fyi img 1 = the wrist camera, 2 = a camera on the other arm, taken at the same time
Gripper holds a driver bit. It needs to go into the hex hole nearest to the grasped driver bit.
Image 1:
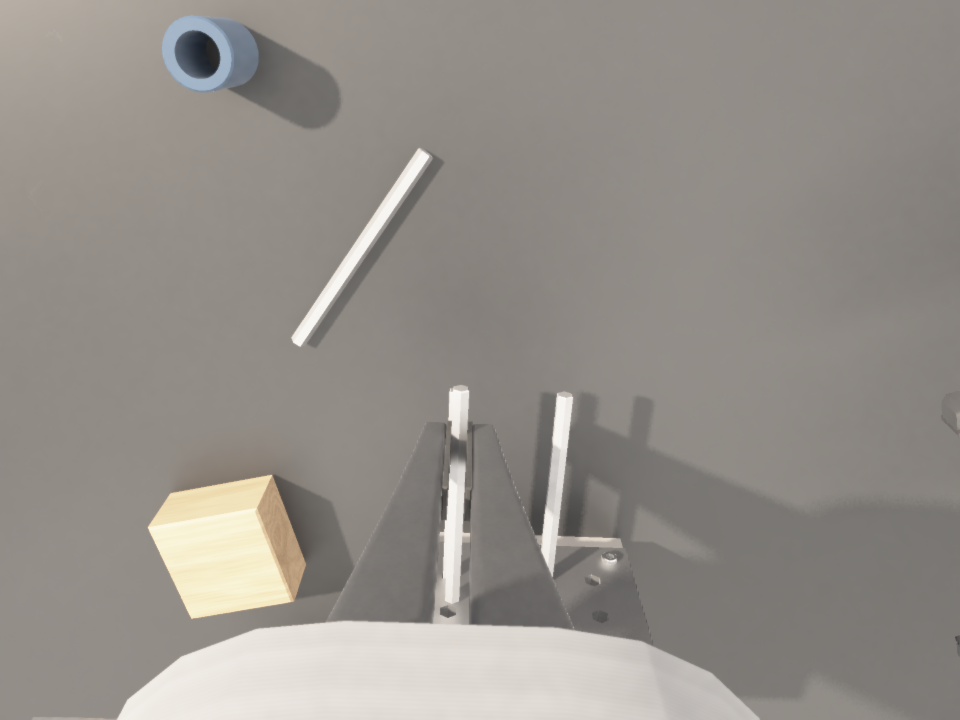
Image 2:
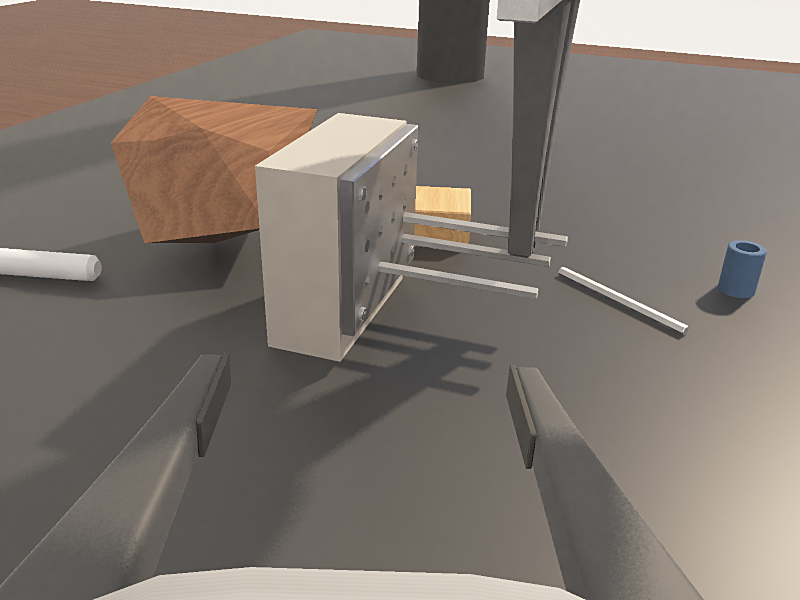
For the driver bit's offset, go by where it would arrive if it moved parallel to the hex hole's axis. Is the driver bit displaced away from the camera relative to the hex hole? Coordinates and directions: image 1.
Yes
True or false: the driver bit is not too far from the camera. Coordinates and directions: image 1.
False
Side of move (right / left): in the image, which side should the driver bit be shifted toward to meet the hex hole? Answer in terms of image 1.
Left
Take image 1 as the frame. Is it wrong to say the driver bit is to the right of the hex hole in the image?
No
